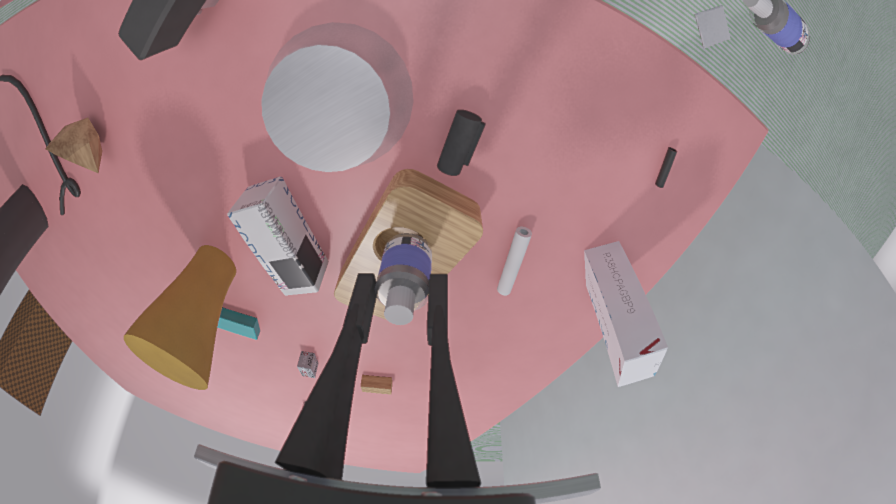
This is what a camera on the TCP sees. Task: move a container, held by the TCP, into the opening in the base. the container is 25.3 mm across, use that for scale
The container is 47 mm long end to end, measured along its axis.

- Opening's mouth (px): [400, 249]
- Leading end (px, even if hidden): [408, 250]
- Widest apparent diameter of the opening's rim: 52 px
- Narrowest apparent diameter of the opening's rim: 38 px
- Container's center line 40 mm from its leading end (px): [400, 304]
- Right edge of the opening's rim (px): [426, 252]
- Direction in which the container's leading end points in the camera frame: [0.00, -0.59, 0.81]
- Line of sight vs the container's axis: 37°
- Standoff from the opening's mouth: 4.3 mm
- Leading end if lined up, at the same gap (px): [399, 254]
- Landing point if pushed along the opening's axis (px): [409, 245]
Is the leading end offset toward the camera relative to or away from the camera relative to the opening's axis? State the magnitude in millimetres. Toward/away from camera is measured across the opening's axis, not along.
Toward, 3.6 mm
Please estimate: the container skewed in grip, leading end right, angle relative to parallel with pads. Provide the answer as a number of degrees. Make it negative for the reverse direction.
0
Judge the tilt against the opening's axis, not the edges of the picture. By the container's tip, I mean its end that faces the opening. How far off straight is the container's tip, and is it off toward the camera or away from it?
7°, away from the camera
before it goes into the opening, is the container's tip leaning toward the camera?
no
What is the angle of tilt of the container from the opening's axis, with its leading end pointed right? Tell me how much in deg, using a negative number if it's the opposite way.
1
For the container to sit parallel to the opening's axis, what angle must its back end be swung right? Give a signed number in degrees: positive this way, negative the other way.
1
